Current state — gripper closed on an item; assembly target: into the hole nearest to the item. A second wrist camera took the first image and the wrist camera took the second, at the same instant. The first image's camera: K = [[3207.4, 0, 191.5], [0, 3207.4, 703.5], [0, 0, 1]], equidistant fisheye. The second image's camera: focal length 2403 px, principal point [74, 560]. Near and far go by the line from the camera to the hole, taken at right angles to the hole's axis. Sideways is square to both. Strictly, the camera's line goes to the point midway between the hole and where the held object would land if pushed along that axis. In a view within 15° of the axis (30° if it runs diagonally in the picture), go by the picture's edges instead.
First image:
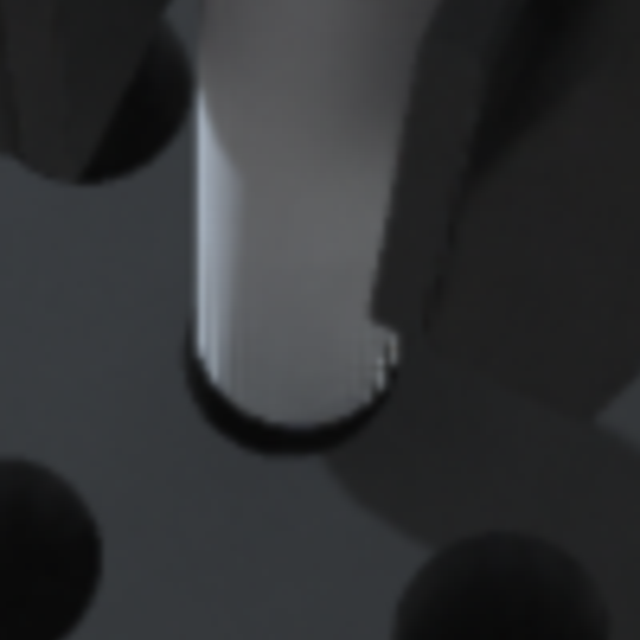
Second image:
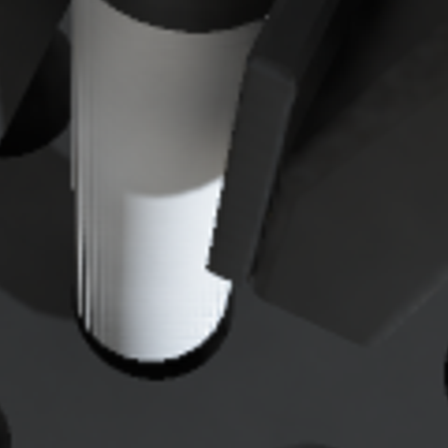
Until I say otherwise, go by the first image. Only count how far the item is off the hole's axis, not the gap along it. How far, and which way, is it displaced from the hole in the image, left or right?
0.8 mm right
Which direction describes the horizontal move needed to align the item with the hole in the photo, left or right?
Left
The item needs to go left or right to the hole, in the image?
Left
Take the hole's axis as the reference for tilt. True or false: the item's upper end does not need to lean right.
true
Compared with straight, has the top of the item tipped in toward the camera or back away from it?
It has tipped 3 degrees in toward the camera.
